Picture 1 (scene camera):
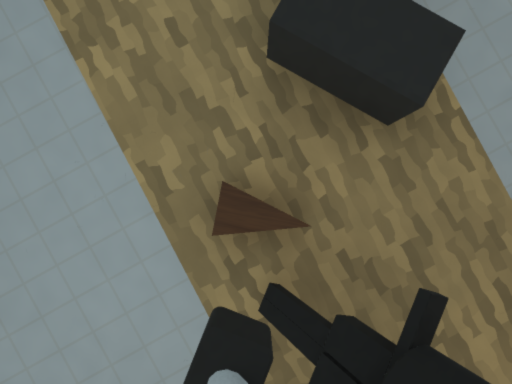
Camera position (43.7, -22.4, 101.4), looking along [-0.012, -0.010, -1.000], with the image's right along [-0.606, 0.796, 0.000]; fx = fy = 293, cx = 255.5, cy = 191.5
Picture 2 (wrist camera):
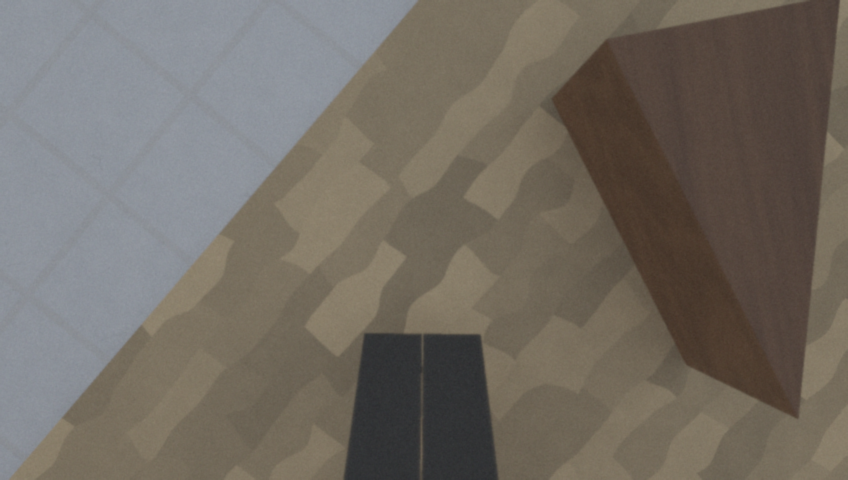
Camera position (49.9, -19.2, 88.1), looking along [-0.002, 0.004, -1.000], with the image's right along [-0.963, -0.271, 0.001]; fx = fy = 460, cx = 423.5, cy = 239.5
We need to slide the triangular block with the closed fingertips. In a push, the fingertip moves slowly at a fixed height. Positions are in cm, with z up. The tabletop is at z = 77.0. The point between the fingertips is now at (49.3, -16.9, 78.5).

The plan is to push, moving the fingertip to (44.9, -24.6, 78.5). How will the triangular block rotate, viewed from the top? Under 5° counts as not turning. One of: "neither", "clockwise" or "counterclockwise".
clockwise
